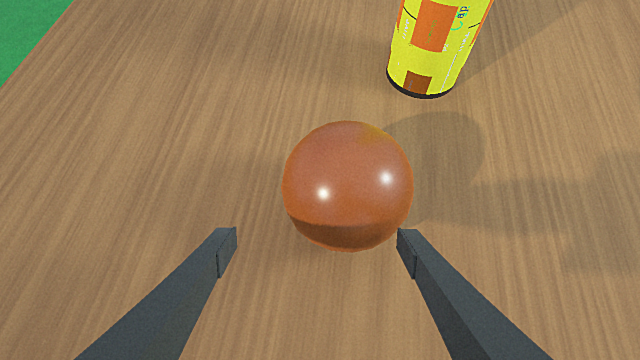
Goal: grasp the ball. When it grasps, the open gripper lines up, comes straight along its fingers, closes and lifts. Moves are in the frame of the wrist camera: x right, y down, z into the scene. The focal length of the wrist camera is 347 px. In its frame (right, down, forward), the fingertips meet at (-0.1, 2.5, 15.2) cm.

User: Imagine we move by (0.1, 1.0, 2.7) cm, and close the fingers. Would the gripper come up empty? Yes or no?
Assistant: Yes
